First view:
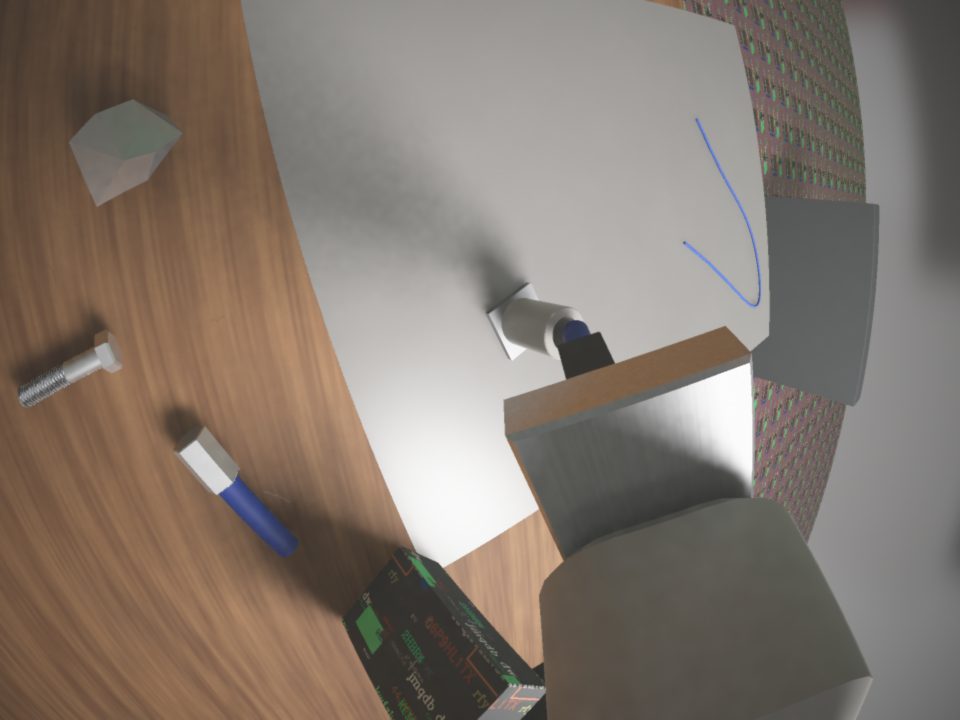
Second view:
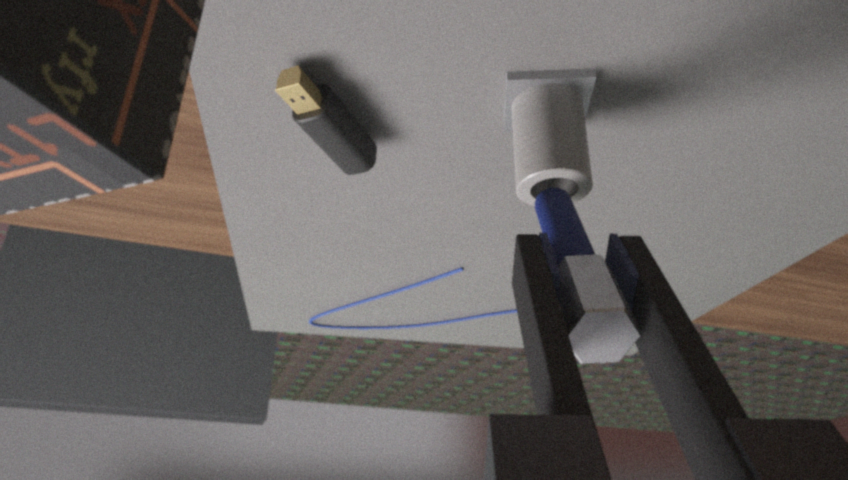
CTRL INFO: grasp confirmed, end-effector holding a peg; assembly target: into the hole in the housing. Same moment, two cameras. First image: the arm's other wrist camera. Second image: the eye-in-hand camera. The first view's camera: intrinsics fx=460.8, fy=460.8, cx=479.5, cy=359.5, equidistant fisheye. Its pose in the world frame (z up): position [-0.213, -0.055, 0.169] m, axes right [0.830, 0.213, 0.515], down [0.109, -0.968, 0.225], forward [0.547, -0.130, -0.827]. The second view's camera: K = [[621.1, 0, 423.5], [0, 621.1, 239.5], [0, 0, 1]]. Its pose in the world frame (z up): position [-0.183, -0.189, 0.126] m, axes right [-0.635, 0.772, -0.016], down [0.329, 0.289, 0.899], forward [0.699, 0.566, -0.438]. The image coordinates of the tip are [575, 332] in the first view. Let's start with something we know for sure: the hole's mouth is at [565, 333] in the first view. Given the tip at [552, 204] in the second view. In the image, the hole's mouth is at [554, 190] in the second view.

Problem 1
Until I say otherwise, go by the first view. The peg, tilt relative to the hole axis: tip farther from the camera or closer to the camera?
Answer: farther

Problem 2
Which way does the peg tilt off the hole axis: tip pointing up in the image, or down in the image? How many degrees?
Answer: up, 23 degrees

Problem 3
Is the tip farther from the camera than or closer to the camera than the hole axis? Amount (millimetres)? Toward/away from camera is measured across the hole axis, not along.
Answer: farther, 2 mm

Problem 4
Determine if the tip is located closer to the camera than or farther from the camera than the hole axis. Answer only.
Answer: farther
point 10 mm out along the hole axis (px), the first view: [582, 338]
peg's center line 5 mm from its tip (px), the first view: [577, 337]
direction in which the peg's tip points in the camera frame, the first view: [0.02, -0.49, 0.87]
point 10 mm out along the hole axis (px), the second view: [556, 220]
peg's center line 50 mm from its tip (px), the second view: [589, 303]
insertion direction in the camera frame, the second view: [0.02, -0.90, 0.44]
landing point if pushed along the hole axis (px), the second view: [552, 194]
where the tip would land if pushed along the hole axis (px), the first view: [570, 330]
